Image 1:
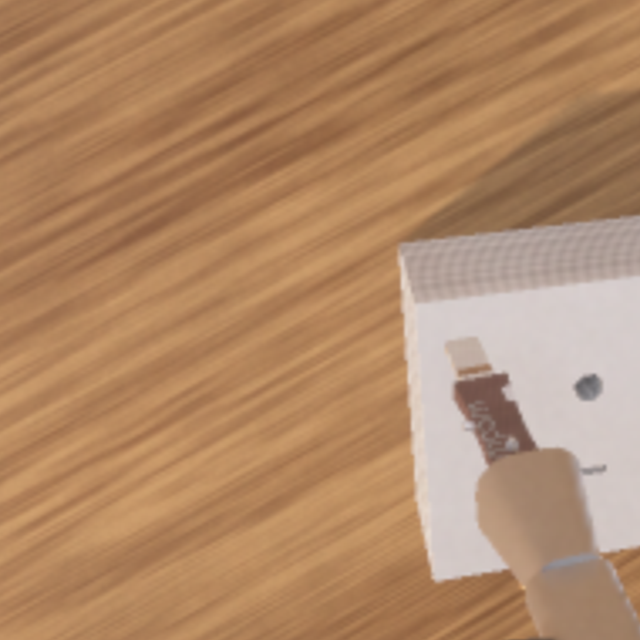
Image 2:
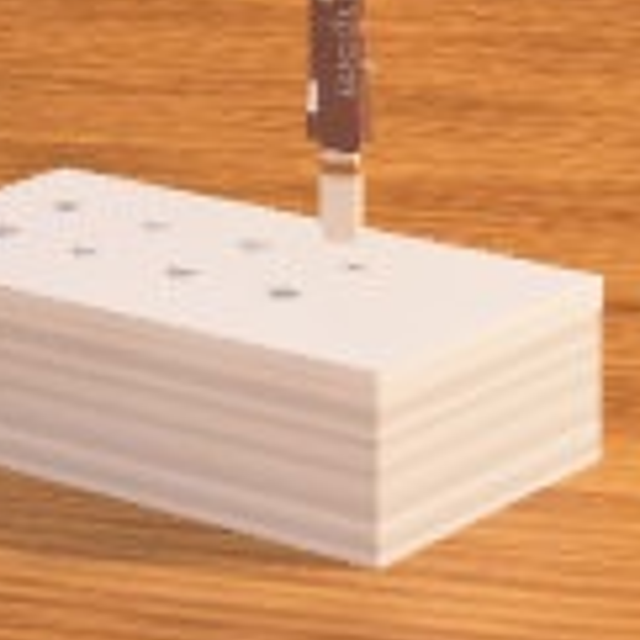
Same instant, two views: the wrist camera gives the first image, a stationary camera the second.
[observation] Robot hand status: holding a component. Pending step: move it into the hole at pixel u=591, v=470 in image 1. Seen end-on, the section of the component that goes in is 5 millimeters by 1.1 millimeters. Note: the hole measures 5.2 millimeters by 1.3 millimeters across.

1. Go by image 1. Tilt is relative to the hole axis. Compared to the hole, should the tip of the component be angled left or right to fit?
Right.

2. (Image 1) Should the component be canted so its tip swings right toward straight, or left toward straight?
Right

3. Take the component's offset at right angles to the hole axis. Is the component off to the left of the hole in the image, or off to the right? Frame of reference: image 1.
It's off to the left.

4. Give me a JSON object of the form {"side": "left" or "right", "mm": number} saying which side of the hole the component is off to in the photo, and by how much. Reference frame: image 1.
{"side": "left", "mm": 11.7}

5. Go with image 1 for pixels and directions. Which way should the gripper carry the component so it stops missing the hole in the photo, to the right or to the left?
It should carry it to the right.

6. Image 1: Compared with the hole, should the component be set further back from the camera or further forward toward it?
Further back

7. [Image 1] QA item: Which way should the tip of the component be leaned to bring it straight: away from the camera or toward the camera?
The tip should be leaned 6° away from the camera.

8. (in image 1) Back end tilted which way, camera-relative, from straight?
Away from the camera.

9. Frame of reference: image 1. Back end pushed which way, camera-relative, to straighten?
Toward the camera.
